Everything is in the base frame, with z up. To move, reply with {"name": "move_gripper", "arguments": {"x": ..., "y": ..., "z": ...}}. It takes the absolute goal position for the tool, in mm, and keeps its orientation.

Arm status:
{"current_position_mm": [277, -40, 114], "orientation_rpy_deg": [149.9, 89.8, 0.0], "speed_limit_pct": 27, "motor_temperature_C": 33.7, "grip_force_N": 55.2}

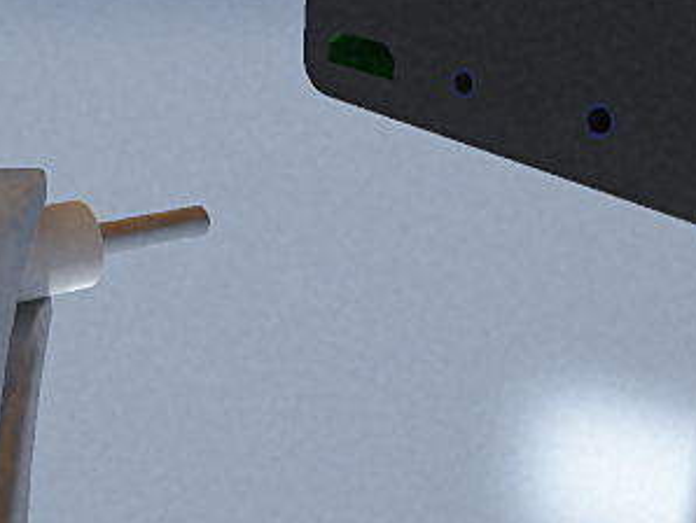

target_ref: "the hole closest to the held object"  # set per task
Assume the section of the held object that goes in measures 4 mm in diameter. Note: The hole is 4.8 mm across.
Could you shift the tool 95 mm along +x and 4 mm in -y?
{"name": "move_gripper", "arguments": {"x": 372, "y": -44, "z": 114}}
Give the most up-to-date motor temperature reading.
33.7 C
